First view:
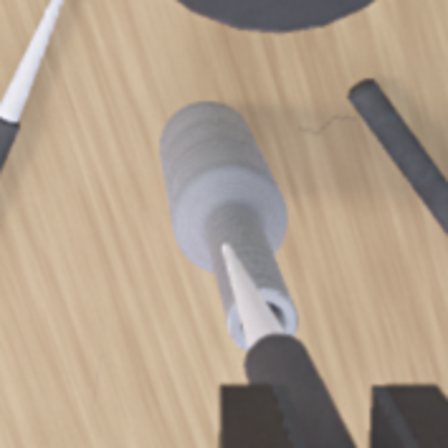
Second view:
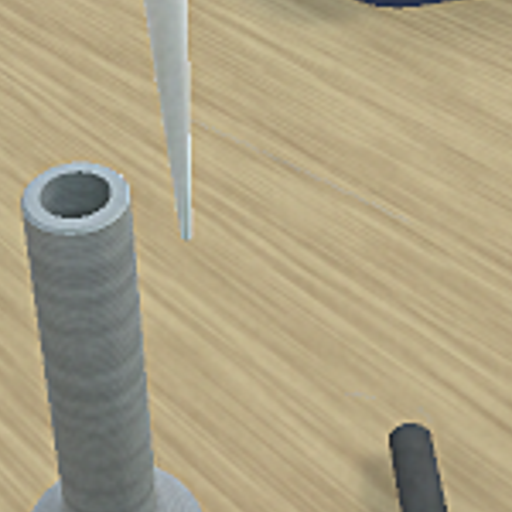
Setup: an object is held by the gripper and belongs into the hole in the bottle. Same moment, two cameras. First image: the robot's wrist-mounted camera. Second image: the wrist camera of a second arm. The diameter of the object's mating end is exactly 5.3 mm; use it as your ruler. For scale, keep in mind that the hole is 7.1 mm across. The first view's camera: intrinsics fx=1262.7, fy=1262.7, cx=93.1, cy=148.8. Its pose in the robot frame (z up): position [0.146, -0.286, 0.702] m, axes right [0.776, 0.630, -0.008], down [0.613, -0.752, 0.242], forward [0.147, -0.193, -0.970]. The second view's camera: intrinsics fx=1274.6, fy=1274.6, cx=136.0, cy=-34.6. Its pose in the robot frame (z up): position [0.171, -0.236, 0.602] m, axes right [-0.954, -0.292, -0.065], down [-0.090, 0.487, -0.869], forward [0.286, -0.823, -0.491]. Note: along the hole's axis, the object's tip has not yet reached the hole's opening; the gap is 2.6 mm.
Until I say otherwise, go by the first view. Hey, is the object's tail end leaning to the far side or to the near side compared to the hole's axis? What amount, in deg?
near side, 1°
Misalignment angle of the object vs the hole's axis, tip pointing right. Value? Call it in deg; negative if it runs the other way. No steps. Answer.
-2
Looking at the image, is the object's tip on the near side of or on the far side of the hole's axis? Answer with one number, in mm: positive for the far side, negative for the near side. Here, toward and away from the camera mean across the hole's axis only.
-14
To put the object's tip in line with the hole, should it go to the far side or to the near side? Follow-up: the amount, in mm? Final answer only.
far side, 14 mm
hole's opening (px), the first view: (263, 323)
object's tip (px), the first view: (225, 247)
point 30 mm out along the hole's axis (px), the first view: (291, 409)
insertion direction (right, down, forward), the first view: [0.01, -0.24, 0.97]
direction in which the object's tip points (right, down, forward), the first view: [-0.03, -0.22, 0.98]
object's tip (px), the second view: (186, 236)
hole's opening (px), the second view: (75, 194)
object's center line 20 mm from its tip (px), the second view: (170, 56)
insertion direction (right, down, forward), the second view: [0.07, 0.87, 0.49]
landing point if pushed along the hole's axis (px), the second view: (188, 257)
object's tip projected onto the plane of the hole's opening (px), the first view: (224, 241)
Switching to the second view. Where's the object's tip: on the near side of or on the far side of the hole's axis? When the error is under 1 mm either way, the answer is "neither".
near side
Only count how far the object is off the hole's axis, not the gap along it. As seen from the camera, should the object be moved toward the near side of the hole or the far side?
far
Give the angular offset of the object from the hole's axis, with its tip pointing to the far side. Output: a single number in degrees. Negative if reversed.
+2
